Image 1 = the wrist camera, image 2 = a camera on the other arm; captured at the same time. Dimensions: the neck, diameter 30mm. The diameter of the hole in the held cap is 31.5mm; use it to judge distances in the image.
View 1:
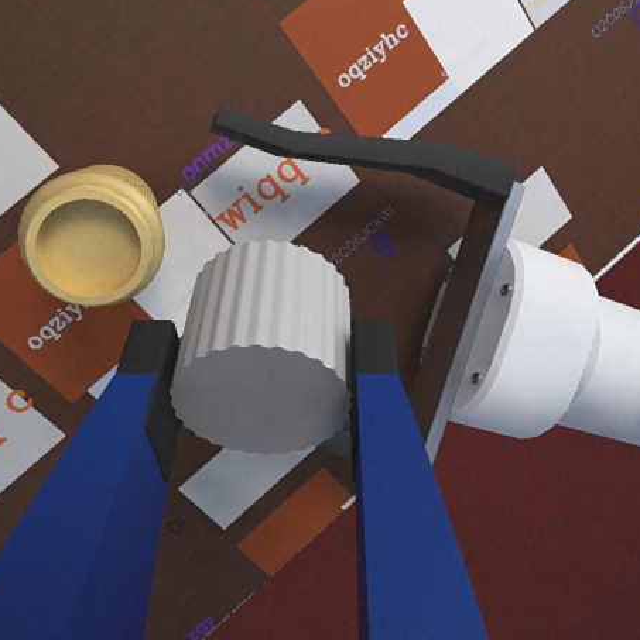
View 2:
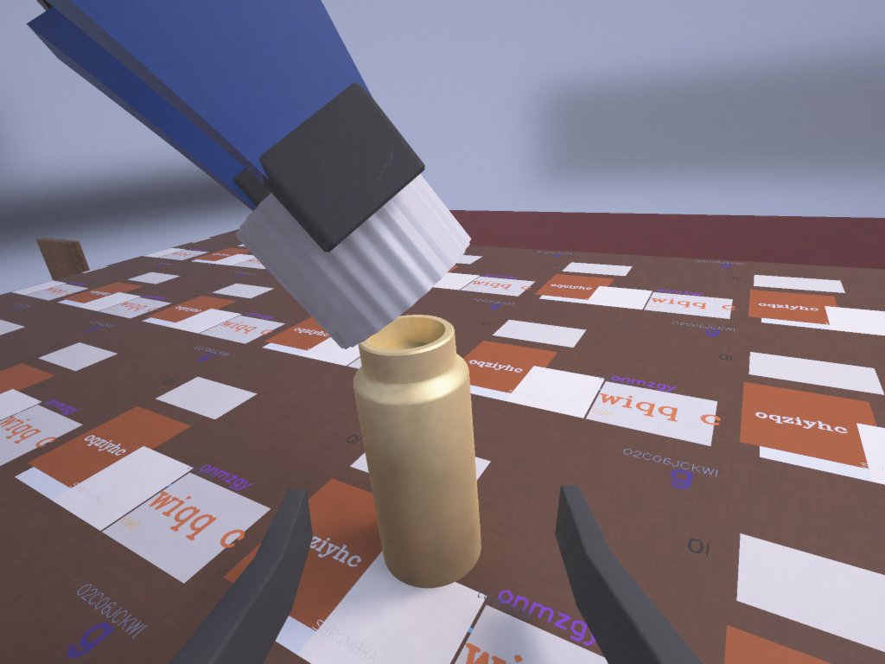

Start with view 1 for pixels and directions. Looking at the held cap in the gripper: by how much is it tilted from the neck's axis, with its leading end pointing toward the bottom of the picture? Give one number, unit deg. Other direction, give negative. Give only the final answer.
-30

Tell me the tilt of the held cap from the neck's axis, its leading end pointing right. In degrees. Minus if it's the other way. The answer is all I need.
14

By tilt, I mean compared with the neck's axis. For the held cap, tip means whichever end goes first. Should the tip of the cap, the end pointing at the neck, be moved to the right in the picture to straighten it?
No

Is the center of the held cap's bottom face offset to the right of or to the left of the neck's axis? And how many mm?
40.4 mm right

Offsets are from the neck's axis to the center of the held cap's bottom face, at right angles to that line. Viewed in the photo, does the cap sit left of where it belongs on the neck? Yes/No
No

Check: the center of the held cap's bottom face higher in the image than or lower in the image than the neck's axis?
Lower
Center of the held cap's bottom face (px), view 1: (272, 300)
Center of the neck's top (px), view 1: (89, 248)
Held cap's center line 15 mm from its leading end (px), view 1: (267, 349)
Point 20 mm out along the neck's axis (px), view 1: (82, 262)
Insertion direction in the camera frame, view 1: [-0.29, -0.23, 0.93]
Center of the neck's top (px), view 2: (405, 332)
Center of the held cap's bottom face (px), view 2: (404, 291)
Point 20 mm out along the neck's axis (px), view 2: (398, 270)
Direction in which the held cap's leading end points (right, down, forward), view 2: [0.63, 0.73, 0.27]
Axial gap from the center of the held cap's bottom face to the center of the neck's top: 27.1 mm
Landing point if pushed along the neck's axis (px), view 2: (417, 401)
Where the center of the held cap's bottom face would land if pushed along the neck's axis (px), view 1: (252, 277)

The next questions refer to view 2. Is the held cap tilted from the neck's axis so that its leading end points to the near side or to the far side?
Near side

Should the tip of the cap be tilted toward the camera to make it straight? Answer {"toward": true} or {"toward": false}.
{"toward": false}
